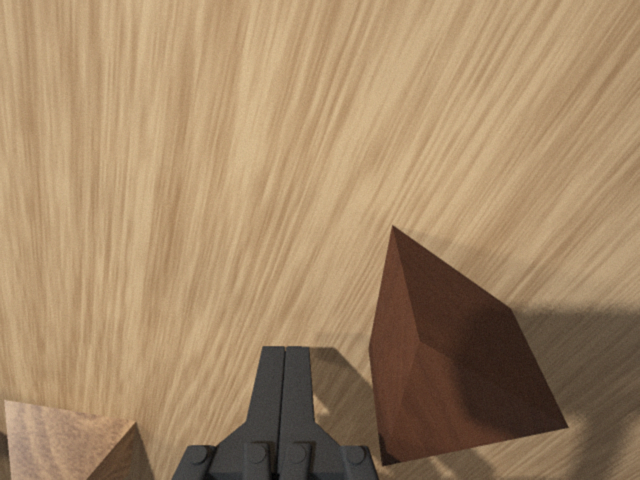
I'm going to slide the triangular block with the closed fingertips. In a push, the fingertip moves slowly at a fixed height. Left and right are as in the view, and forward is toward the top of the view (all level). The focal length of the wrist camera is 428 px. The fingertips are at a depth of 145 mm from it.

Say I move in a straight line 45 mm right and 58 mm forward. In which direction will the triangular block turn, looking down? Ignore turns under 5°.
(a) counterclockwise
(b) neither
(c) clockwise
c
